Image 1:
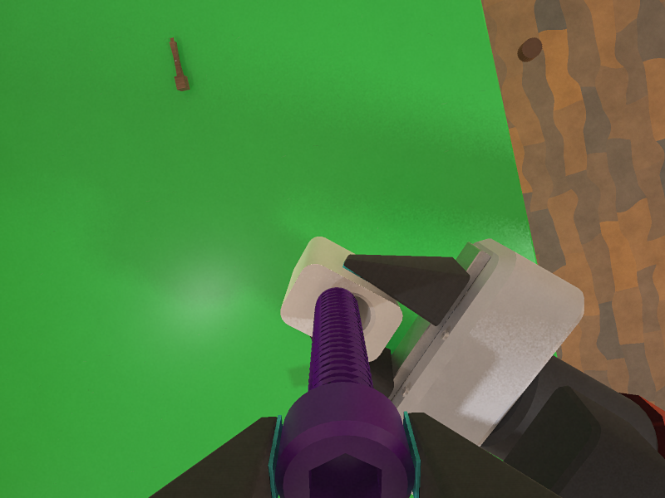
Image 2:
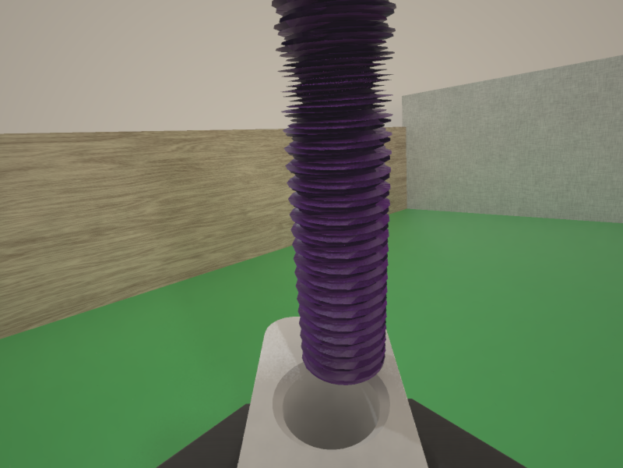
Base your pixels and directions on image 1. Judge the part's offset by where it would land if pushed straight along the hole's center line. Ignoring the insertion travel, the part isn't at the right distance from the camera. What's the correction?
Move it farther from the camera.

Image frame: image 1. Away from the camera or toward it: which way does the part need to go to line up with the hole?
away

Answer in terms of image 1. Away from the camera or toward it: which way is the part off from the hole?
toward

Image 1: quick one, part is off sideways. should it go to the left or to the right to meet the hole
to the right

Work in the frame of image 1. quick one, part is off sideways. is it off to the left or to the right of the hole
to the left

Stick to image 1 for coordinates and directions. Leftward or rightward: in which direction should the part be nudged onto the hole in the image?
Rightward
